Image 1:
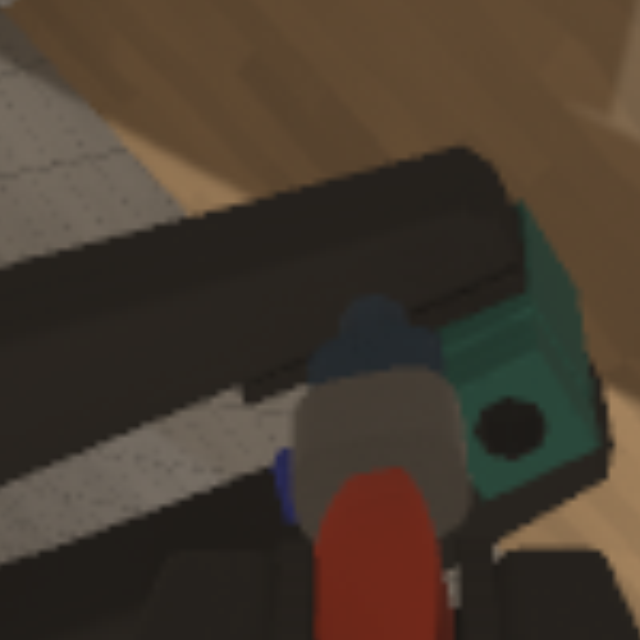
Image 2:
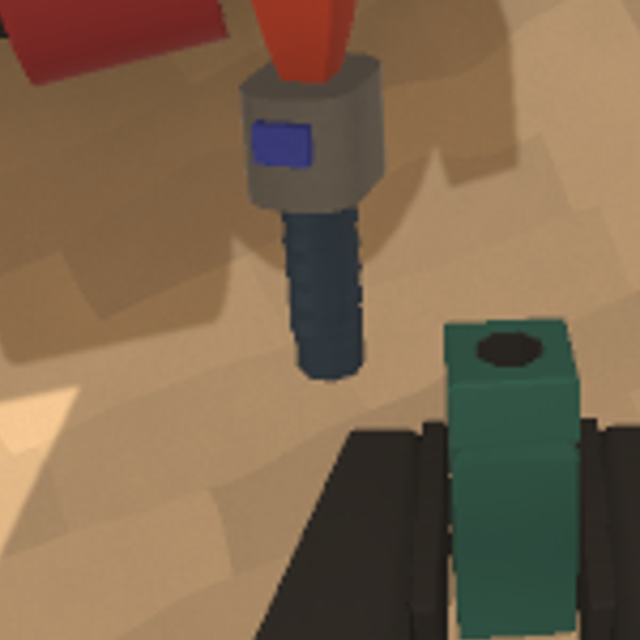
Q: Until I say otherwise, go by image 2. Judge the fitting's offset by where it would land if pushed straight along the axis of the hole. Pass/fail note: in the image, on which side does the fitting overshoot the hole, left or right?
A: Left
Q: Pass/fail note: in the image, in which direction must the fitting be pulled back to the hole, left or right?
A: Right
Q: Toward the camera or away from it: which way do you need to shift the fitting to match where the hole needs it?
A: Away
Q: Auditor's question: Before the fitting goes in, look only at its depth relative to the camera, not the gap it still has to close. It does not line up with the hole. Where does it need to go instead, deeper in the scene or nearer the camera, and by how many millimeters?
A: Deeper in the scene, 5 mm
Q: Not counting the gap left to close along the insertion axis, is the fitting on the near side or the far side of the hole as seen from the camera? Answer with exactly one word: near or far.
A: near
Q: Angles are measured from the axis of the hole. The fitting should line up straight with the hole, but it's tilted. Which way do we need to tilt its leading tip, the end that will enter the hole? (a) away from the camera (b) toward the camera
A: a
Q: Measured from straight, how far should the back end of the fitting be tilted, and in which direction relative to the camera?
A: 2.3°, toward the camera
